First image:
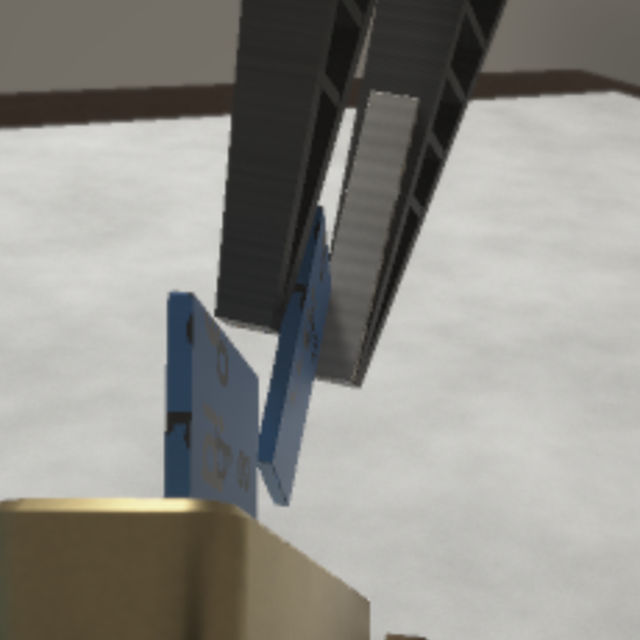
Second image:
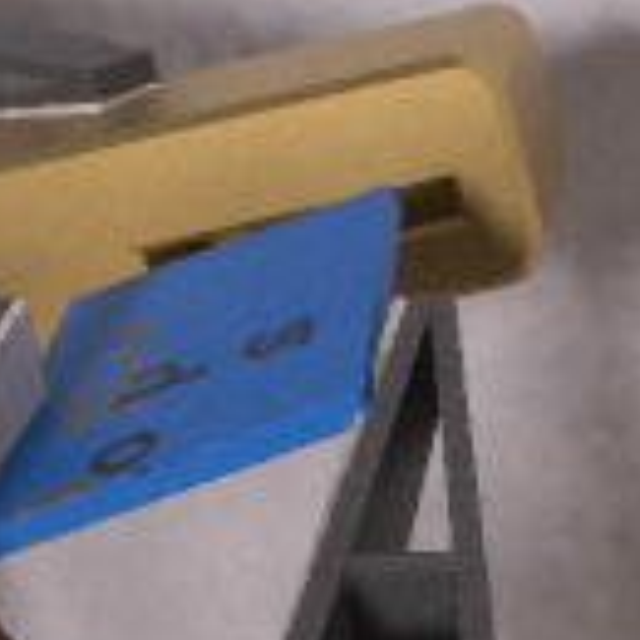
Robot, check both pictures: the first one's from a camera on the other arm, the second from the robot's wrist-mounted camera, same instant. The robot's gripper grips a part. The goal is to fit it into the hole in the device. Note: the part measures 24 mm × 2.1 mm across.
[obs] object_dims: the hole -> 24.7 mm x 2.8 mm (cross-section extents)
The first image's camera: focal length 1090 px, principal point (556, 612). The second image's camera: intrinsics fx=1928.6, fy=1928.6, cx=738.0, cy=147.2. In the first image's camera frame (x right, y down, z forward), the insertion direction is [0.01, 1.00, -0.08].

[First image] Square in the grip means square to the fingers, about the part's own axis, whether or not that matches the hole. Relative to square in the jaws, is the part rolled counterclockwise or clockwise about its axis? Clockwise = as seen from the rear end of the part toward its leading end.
Counterclockwise
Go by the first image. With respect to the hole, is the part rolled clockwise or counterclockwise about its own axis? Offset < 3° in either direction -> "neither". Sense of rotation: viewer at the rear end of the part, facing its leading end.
Counterclockwise
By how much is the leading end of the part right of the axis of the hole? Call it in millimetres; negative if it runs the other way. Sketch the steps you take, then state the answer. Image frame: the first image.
Leading end at (272, 486), hole at (293, 584)
Gap along the axis ≈ 12.2 mm
Pushed straight in, it lands at (271, 583)
Its miss has a component of 22.1 px left
Scale that way ≈ 8.25 px/mm
Offset = 22.1 / 8.25 = 2.7 mm
Final answer: -2.7
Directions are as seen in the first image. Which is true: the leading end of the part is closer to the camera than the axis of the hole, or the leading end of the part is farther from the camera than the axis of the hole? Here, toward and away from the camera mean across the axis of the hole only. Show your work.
The first image: leading end at (272, 486), hole at (293, 584)
The second image: leading end at (237, 252), hole at (300, 237)
Let g be the gap along the axis, d the offset away from the first image's camera, and s the offset to the right in the first image
s ≈ -2.7 mm
In the first image it looks 12.3 mm out along the axis: 1.0 g - 0.1 d = 12.3
In the second image it looks 3.4 mm out along the axis: 0.31 g - 0.85 d + 0.42 s = 3.4
Solving: g = 12.2 mm, d = -0.9 mm
Final answer: Closer
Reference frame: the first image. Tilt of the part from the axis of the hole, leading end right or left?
Left
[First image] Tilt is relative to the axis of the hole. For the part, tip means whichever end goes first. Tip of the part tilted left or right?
Left
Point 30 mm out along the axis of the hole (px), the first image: (296, 351)
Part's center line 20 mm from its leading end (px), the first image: (302, 335)
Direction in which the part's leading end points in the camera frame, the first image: [-0.16, 0.98, -0.14]
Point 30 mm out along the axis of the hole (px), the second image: (205, 357)
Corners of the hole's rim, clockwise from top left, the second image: (140, 256), (450, 184), (459, 218), (150, 290)
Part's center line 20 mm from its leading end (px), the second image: (197, 381)
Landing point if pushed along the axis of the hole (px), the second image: (273, 211)
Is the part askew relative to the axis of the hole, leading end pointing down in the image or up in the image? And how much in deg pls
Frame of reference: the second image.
9° up
